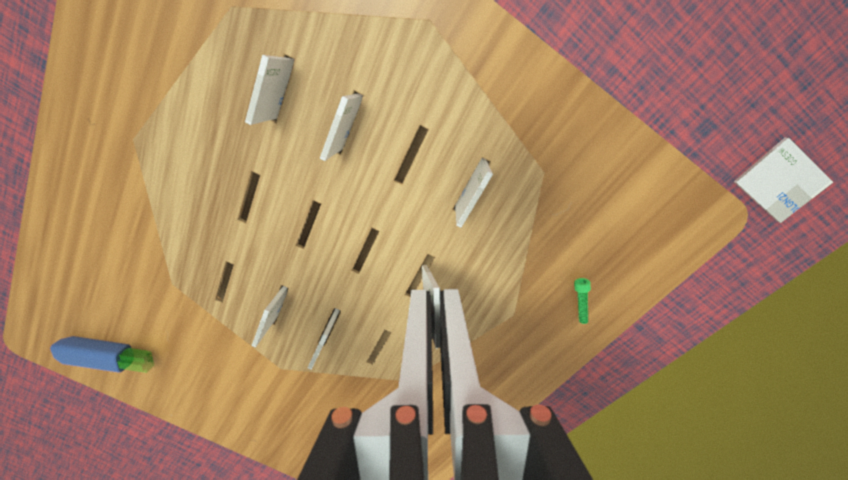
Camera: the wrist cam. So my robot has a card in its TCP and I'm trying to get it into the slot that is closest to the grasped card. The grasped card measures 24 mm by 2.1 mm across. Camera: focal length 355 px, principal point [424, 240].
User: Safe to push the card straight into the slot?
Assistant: Not yet. Swing the card's rear end 10 degrees left and 15 degrees farther from the camera, pivoting on its leading end. Twist it 28 degrees clockwise, as seen from its rear end. Move the card 3.5 mm left. Then push it straight in.

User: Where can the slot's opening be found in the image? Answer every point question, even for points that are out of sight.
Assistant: [419, 276]

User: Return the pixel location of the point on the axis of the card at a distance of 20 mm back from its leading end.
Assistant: [432, 306]

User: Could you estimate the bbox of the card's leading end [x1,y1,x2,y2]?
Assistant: [422, 264, 428, 314]

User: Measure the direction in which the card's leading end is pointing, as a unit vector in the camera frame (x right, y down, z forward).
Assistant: [-0.14, -0.19, 0.97]

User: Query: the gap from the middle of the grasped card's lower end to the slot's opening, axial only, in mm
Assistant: 10.7

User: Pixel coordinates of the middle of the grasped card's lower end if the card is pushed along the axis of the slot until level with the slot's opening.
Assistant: [426, 278]

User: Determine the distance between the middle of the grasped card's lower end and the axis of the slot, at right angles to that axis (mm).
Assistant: 3.5
